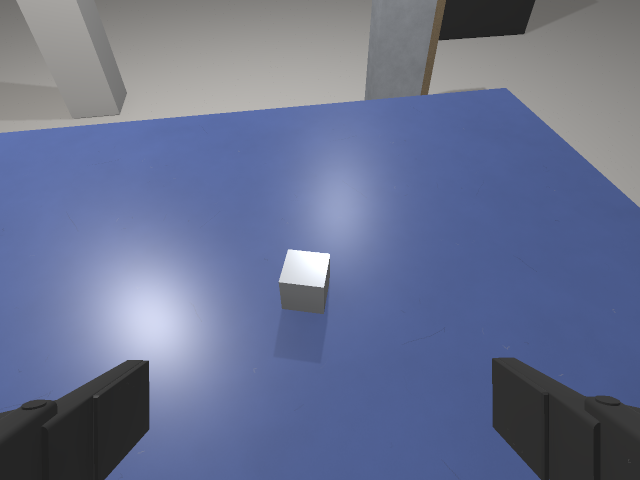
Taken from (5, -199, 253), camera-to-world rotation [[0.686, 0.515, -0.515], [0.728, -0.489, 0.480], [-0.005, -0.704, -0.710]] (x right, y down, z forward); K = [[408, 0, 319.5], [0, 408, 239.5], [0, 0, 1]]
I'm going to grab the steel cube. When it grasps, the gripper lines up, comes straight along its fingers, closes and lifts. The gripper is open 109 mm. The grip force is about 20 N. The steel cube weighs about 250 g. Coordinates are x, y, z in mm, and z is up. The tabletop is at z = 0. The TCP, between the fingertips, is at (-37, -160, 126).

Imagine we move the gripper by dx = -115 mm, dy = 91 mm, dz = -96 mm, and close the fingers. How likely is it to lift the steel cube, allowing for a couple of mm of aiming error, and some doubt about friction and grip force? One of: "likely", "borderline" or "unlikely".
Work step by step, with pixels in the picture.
Open fingertips: (229, 257) and (377, 256)
Their height above the table: 30 mm
Way in: clear.
The fingers overlap it by 13 mm from their tips.
Width at the pads: 33 mm
Once gripped, the pads press on it about 5° from head-on.
Weight: about 250 g
Center of mass: (305, 281)
The pads can hold that.
Answer: likely

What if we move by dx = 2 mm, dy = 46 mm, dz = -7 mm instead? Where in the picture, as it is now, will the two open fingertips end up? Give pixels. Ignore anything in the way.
(270, 325) and (554, 323)

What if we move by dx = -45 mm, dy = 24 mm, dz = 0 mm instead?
(152, 275) and (422, 273)

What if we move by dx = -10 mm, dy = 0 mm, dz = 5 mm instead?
(130, 366) and (467, 363)

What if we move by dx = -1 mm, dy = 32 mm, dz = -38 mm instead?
(246, 381) and (504, 379)
